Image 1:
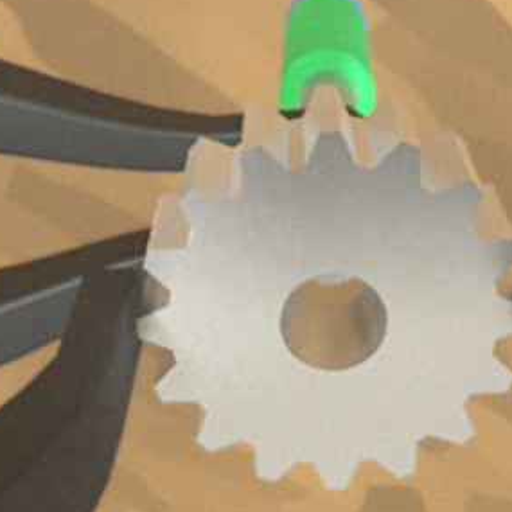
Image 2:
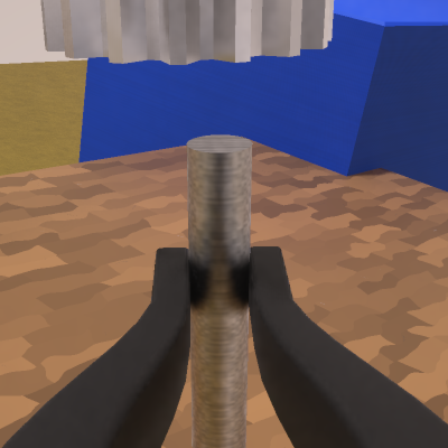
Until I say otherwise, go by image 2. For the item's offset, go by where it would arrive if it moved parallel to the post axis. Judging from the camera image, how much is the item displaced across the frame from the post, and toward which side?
4 mm toward the left
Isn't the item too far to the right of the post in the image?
No
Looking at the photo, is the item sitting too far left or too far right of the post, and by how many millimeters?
Too far left, 4 mm
